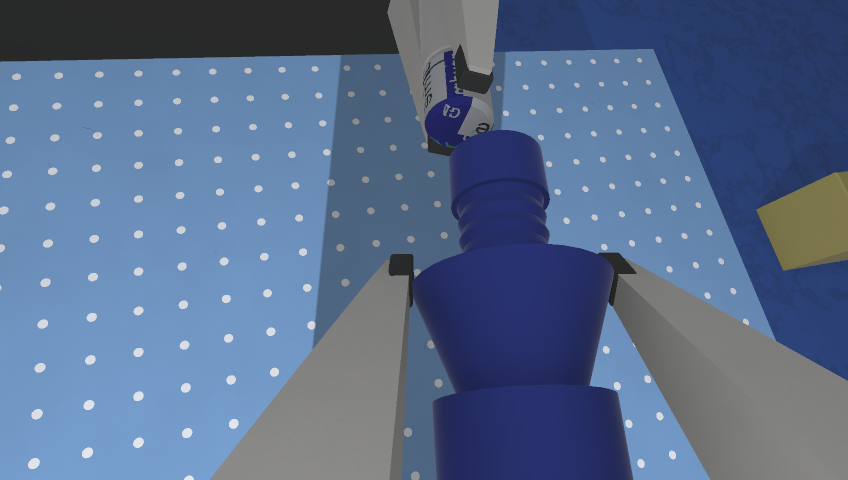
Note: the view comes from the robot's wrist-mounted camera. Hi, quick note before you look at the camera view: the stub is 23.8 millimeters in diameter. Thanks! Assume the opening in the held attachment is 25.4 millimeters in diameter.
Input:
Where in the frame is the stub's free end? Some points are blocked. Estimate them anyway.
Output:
(459, 127)
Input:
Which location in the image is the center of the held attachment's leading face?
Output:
(494, 160)
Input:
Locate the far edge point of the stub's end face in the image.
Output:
(462, 147)
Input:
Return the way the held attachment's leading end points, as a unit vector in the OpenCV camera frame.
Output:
[-0.02, -0.89, 0.46]
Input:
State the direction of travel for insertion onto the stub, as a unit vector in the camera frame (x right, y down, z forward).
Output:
[-0.02, -0.84, 0.54]
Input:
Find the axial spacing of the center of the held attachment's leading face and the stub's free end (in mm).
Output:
9.8 mm
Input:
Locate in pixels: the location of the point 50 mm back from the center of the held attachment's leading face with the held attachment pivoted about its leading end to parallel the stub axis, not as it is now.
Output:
(513, 294)
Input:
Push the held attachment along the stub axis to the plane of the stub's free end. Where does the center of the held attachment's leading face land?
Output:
(491, 139)
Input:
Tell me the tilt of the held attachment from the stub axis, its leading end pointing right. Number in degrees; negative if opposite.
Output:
1
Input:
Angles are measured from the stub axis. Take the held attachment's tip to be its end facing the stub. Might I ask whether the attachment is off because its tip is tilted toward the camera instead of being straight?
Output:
Yes
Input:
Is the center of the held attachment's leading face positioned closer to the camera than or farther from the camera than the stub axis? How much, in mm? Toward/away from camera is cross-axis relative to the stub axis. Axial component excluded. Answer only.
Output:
farther, 7.6 mm
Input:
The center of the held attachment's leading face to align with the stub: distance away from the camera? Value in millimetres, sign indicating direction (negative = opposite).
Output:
-7.6
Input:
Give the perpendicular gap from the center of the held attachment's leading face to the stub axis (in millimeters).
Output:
12.8 mm
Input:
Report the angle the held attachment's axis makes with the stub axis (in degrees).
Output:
5 degrees
